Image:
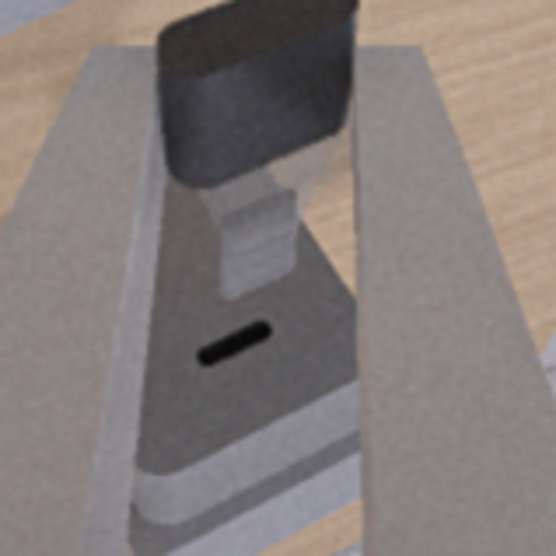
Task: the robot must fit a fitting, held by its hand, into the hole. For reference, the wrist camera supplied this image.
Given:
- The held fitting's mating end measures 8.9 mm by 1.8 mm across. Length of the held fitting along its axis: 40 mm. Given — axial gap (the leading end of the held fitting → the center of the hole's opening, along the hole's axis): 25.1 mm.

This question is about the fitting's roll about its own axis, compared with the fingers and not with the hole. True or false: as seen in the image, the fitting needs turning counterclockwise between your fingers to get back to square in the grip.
False

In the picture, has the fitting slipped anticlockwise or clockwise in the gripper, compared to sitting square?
anticlockwise

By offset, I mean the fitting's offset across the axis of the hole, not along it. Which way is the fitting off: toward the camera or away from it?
Toward the camera, 6.3 mm.

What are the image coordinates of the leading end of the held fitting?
[257, 279]

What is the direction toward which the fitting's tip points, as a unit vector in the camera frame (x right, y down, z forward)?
[-0.04, 0.65, 0.76]

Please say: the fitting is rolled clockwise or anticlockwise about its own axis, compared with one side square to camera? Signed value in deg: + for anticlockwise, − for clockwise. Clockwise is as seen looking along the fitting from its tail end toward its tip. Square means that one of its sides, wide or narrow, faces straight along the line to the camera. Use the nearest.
+28.7

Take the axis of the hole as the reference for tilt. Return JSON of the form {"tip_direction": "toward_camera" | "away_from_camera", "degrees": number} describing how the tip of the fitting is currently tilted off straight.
{"tip_direction": "toward_camera", "degrees": 2.1}

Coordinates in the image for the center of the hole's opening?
[234, 343]

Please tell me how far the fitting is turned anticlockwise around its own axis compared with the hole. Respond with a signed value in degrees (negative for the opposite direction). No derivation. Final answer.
-0.2

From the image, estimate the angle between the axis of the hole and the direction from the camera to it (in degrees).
28.9
